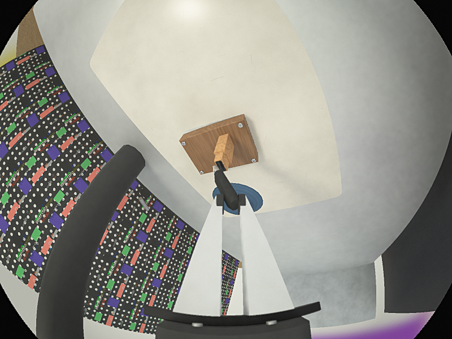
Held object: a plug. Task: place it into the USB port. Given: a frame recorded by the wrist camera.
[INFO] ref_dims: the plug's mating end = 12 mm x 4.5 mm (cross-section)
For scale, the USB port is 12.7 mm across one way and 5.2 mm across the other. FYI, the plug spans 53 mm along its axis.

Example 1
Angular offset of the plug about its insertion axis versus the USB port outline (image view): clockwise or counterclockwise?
clockwise
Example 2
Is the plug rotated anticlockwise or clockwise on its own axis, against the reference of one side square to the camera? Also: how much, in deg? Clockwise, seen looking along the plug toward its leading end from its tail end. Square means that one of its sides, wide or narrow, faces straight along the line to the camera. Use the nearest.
21 deg clockwise
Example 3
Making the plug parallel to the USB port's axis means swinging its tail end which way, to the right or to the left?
left
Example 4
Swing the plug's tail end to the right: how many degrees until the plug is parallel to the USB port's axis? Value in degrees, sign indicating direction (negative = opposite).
-24
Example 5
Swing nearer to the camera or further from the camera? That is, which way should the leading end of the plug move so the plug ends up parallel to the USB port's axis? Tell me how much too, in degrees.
16 deg nearer
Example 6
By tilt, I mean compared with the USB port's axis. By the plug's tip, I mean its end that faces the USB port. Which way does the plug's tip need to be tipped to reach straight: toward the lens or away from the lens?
Toward the lens, by 16°.
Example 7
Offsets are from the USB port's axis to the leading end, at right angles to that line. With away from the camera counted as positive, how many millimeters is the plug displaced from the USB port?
4.9 mm
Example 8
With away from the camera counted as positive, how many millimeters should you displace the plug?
-4.9 mm
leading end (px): (215, 170)
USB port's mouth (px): (220, 166)
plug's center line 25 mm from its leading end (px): (223, 184)
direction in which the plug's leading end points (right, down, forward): [-0.34, -0.51, 0.79]
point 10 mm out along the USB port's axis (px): (219, 172)
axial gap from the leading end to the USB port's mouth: 2.8 mm
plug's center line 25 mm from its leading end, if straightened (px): (210, 188)
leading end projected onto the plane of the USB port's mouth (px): (215, 168)
